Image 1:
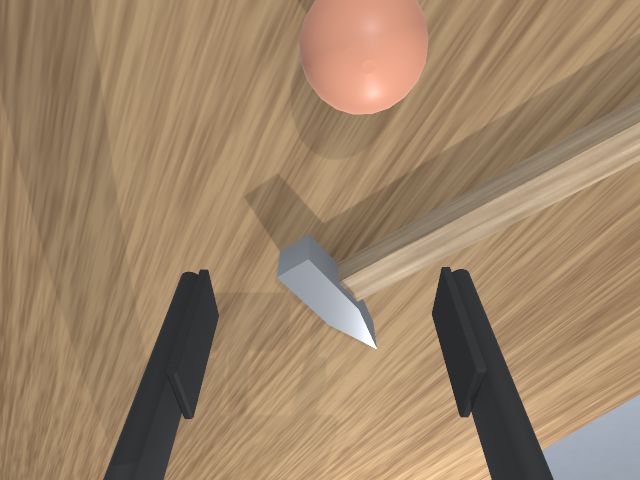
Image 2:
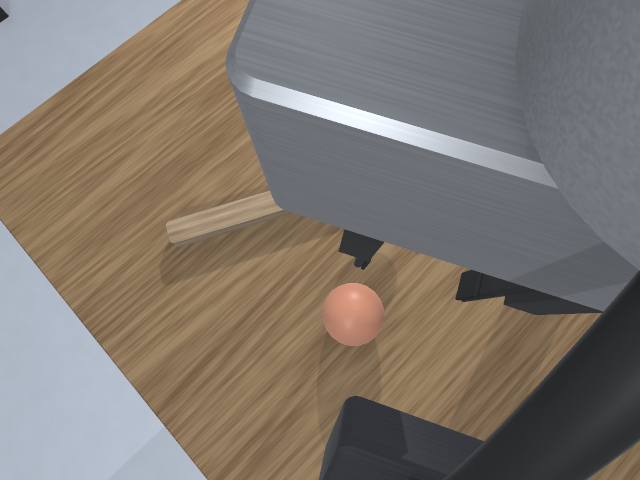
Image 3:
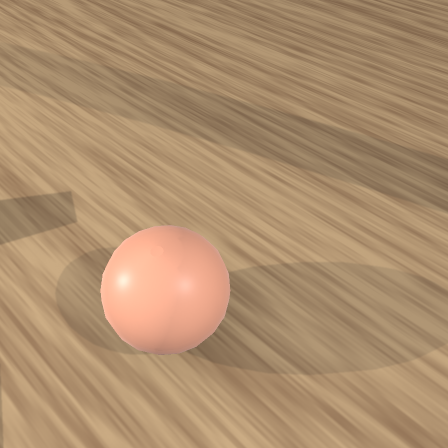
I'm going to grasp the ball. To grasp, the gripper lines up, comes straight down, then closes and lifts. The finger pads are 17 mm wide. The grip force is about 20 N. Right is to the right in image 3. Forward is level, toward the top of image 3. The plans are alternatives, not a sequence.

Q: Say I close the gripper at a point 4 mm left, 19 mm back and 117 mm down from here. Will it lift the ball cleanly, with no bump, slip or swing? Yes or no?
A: No

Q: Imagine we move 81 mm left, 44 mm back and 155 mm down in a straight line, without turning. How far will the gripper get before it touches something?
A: About 152 mm

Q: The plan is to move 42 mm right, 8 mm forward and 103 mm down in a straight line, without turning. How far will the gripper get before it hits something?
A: About 101 mm
